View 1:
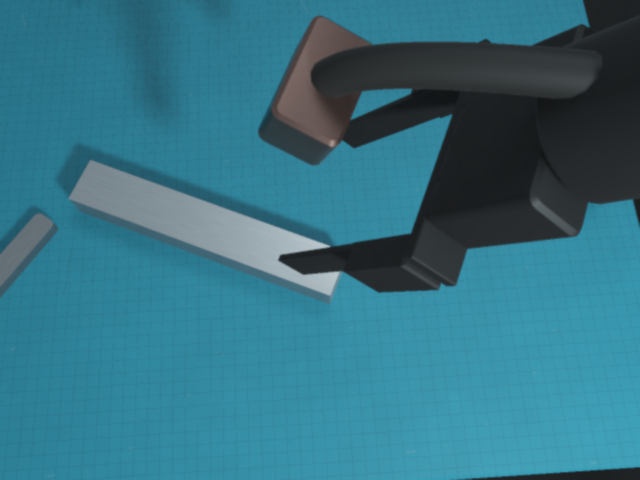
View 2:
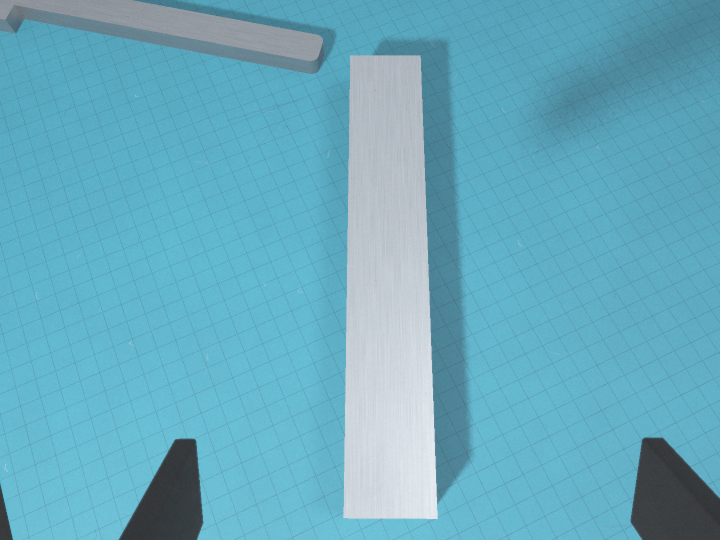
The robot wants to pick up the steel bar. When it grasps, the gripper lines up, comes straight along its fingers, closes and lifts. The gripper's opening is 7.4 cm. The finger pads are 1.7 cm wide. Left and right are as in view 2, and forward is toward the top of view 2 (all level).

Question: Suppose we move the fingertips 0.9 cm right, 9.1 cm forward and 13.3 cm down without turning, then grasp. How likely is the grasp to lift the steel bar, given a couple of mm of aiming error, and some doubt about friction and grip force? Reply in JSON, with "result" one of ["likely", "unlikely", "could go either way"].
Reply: {"result": "likely"}

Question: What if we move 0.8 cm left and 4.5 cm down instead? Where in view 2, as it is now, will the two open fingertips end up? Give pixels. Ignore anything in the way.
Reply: (217, 478) and (519, 477)

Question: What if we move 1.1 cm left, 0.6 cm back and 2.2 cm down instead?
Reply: (171, 511) and (535, 510)

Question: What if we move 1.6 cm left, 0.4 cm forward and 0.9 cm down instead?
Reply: (129, 458) and (522, 457)

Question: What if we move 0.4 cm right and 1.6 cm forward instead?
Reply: (230, 383) and (639, 382)

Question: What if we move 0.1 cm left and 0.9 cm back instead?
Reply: (187, 536) and (633, 534)
